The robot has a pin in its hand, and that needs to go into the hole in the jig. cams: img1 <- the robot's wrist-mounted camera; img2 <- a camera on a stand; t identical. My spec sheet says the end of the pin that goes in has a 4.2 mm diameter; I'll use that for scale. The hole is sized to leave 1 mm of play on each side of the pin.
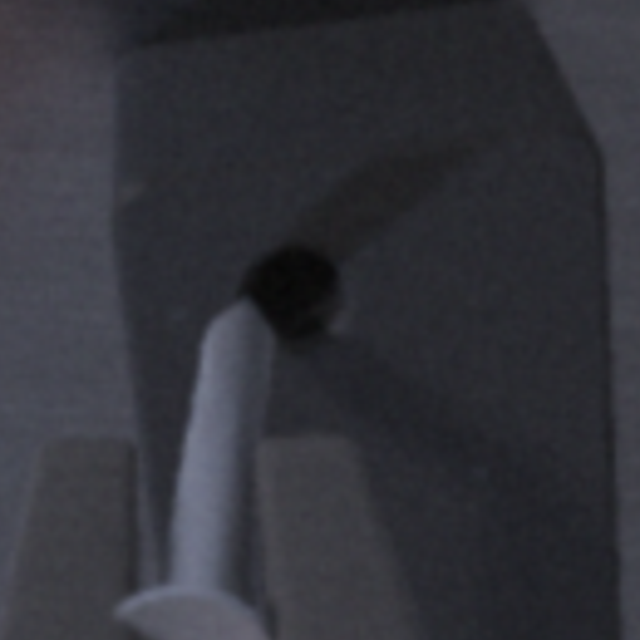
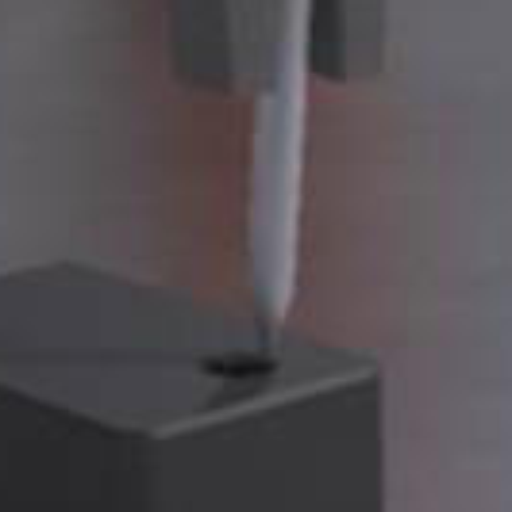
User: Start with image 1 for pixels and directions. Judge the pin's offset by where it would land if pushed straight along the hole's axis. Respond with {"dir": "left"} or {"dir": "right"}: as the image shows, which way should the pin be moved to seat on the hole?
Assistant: {"dir": "right"}
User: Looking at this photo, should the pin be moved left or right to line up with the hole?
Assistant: It should be moved right.
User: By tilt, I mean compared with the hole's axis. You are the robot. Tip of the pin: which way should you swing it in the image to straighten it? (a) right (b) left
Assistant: b
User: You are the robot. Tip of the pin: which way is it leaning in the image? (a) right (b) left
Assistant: a
